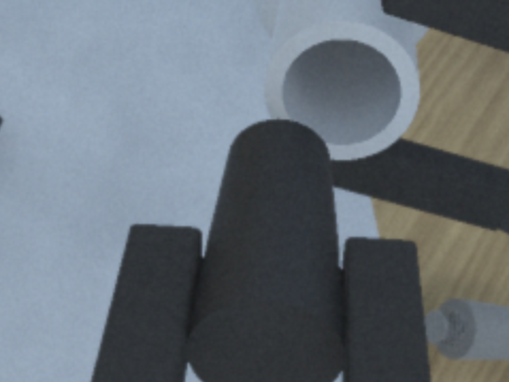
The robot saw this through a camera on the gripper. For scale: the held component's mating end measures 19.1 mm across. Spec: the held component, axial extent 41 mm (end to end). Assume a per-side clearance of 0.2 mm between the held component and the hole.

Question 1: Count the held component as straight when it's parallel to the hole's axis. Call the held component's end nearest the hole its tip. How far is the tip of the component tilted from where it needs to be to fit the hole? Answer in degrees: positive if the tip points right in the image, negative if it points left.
-2.3°

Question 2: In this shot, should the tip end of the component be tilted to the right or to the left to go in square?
It should be tilted to the right.

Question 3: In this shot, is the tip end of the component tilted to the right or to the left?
It's tilted to the left.

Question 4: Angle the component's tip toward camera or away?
away

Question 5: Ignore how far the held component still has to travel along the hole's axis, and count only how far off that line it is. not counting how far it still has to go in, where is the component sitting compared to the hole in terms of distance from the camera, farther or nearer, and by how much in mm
farther, 9 mm

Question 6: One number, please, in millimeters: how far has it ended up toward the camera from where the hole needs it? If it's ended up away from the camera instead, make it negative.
-9 mm

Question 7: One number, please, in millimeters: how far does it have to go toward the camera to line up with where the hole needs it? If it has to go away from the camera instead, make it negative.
+9 mm

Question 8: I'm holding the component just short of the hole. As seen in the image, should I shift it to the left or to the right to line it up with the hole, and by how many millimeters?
To the right, 9 mm

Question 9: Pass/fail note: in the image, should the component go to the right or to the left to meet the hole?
To the right

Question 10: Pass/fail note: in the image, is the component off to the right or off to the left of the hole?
Off to the left
